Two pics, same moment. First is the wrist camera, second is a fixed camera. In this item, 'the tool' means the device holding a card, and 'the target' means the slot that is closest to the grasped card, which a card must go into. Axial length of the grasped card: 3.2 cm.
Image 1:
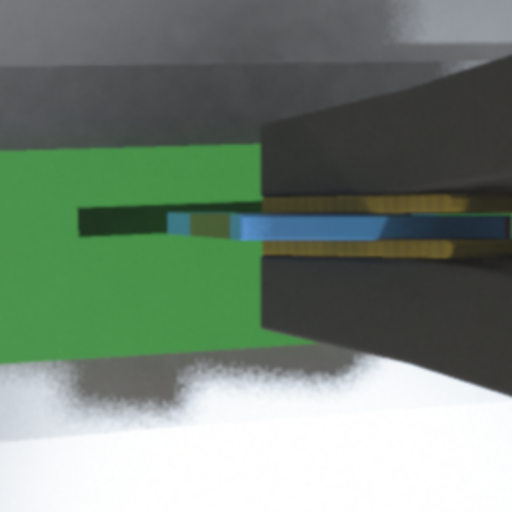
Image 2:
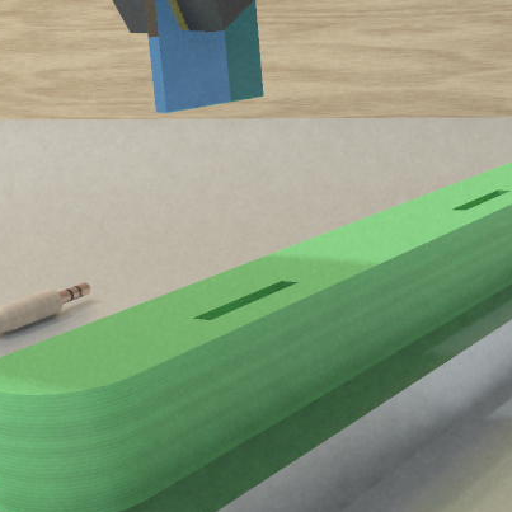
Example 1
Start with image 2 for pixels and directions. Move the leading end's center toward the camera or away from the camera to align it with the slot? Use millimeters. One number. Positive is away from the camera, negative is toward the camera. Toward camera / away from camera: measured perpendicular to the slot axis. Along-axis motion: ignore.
3
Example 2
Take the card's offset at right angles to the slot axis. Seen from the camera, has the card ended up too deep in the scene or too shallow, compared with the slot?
Too shallow
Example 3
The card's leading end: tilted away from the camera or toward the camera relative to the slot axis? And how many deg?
Toward, 1°
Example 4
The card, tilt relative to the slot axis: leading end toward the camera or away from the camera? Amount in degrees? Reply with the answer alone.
Toward, 1°
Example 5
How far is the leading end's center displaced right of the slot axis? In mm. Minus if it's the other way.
-3
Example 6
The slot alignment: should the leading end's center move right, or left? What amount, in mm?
Right, 3 mm
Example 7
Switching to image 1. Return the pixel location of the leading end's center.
(283, 223)
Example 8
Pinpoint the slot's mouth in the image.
(182, 218)
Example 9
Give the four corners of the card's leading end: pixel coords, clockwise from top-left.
(167, 213), (393, 213), (393, 233), (167, 233)
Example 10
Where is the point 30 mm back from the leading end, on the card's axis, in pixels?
(373, 226)
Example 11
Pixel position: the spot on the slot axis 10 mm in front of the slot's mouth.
(199, 217)
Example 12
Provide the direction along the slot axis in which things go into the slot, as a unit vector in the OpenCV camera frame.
[-0.29, 0.00, 0.96]
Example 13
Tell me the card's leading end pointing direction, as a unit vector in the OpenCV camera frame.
[-0.29, -0.01, 0.96]
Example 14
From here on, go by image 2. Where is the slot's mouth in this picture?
(248, 299)
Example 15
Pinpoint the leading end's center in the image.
(212, 104)
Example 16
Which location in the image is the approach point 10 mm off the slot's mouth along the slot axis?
(243, 240)
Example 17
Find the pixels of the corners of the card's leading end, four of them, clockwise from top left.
(156, 113), (253, 96), (263, 96), (166, 113)
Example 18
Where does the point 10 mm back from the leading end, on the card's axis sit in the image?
(206, 39)
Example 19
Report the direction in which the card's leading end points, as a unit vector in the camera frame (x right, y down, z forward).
[0.06, 0.97, 0.25]
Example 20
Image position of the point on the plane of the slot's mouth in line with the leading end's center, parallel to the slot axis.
(230, 304)
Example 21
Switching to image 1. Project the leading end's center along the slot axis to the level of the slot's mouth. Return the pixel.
(214, 223)
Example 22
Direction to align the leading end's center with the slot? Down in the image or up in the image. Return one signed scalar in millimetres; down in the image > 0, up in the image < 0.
-1
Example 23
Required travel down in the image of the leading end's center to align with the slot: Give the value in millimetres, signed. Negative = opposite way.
-1
